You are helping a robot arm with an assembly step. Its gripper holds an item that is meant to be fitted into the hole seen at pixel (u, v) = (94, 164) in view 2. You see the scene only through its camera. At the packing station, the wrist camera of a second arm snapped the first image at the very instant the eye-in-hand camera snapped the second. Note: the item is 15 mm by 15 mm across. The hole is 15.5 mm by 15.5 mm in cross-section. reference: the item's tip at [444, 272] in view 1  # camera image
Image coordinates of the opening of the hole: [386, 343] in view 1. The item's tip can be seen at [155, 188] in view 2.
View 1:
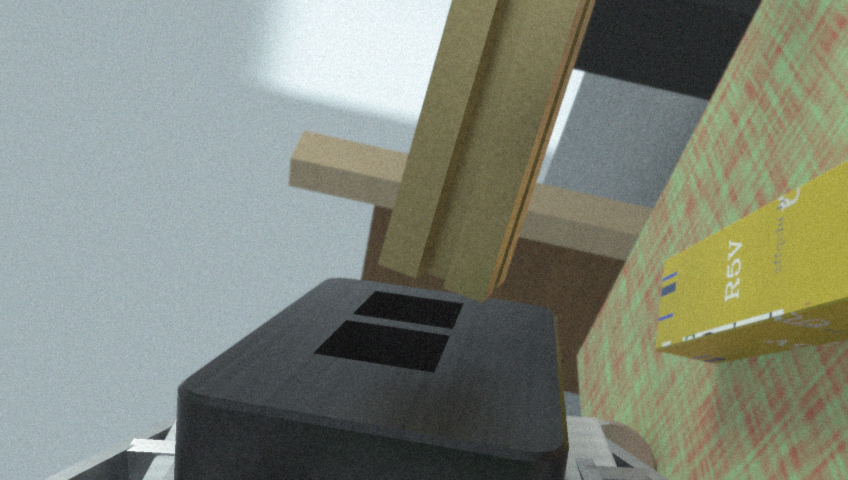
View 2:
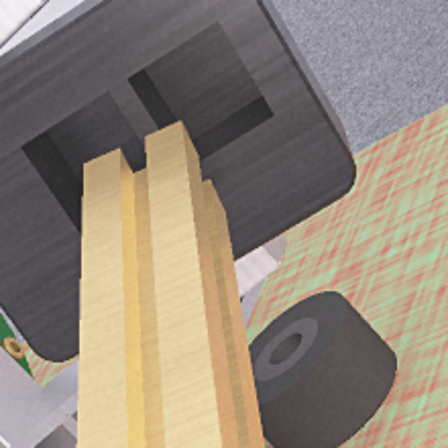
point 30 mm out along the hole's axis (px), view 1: [408, 118]
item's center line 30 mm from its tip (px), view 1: [508, 62]
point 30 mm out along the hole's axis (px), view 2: [72, 220]
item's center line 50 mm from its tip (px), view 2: [169, 369]
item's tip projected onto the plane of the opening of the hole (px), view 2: [158, 172]
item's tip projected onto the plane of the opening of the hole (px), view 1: [437, 334]

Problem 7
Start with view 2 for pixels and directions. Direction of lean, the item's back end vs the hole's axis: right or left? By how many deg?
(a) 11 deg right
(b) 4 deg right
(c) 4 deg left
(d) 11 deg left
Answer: b

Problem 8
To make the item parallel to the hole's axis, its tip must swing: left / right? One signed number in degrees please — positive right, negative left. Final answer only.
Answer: 4

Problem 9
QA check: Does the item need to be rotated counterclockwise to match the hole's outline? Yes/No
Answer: Yes

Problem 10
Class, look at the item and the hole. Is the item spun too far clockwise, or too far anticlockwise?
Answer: clockwise

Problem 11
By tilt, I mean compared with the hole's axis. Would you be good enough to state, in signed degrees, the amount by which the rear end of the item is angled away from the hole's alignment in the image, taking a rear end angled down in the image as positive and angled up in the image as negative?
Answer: +9°

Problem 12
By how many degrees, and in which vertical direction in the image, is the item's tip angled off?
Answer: 9° up

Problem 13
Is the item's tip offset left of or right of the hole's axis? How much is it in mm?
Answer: right, 9.4 mm

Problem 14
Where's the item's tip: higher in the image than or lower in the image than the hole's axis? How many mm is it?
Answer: lower, 1.3 mm

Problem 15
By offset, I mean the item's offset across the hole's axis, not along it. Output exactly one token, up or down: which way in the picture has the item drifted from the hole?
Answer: down
